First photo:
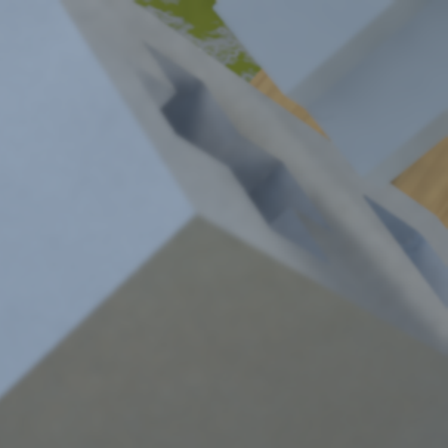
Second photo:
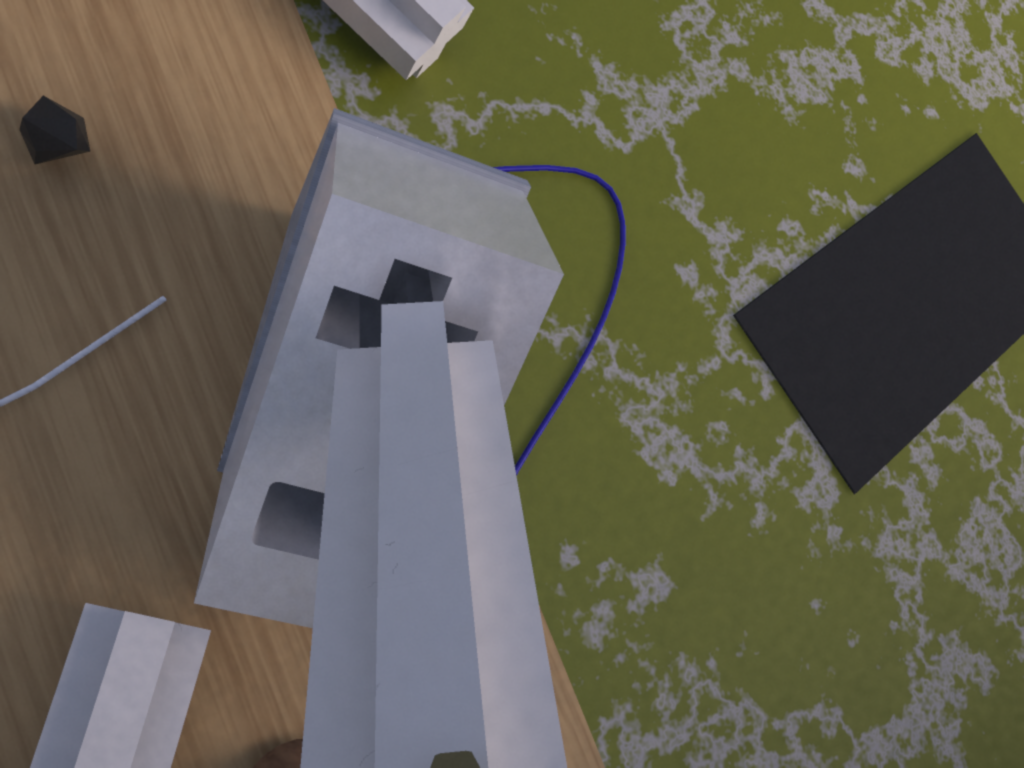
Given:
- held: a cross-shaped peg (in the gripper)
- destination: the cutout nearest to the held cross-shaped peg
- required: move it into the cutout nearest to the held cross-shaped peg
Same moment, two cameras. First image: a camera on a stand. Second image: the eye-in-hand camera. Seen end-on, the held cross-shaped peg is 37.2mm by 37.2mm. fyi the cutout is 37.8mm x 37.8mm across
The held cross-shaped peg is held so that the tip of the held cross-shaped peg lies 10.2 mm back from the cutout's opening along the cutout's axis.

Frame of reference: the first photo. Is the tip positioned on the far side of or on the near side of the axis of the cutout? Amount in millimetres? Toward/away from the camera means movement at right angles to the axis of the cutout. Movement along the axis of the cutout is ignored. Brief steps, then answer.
The first photo: tip at [283, 75], cutout at [233, 149]
The second photo: tip at [417, 370], cutout at [397, 334]
Let g be the gap along the axis, d the offset away from the first photo's camera, and s the offset downward in the first photo
s ≈ -2.5 mm
In the first photo it looks 11.1 mm out along the axis: 0.98 g + 0.19 d = 11.1
In the second photo it looks 8.9 mm out along the axis: 0.43 g + 0.87 d + 0.25 s = 8.9
Solving: g = 10.2 mm, d = 5.9 mm
Answer: Far side, 5.9 mm

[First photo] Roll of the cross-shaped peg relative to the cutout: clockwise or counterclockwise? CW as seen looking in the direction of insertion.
Counterclockwise

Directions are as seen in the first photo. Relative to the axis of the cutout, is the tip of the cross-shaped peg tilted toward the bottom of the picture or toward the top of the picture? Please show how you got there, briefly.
Tip at [283, 75]
10 mm back along its center line: [344, 23]
If it were straight, that would be at [340, 20]
The difference has a component of 4.2 px toward the bottom of the picture
At about 7.75 px/mm, that's 4.2 / 7.75 = 0.5 mm
Its rear end leans asin(0.5 / 10) = 3° that way, so its tip points toward the top of the picture
Answer: Up

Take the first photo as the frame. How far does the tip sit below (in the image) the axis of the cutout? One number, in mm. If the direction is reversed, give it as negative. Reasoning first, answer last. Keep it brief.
Tip at [283, 75], cutout at [233, 149]
Gap along the axis ≈ 10.2 mm
Pushed straight in, it lands at [227, 129]
Its miss has a component of 19.1 px toward the top of the picture
Scale that way ≈ 7.57 px/mm
Offset = 19.1 / 7.57 = 2.5 mm
Answer: -2.5

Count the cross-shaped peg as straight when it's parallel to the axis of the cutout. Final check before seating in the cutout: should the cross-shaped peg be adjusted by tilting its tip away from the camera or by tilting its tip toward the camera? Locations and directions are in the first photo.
It should be adjusted by tilting its tip 4° away from the camera.

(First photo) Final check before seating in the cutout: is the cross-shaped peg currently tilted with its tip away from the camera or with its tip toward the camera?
It is tilted with its tip 4° toward the camera.
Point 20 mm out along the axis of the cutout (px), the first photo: [350, 39]
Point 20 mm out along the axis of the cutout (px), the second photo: [400, 371]
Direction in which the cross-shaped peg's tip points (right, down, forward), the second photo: [-0.10, -0.54, 0.83]
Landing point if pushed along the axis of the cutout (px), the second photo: [415, 351]
